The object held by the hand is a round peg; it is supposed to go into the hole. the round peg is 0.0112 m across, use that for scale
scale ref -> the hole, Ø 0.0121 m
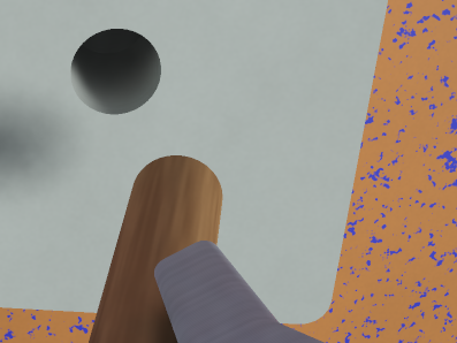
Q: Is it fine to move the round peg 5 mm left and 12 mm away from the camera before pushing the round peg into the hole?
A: Not yet. That move goes the wrong way. Swing the round peg's rear end 10 deg right, pivoting on its tip. Shift the round peg 5 mm left and 12 mm towards the camera. Then guide it straight in.
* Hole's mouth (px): (115, 72)
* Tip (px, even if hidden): (177, 194)
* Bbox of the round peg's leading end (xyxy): [137, 158, 217, 229]
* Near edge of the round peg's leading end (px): (171, 158)
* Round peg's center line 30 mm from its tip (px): (152, 314)
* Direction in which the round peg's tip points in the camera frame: [0.26, -0.45, 0.86]
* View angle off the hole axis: 19 deg
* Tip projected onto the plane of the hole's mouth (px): (166, 144)
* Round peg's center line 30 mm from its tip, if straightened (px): (203, 315)
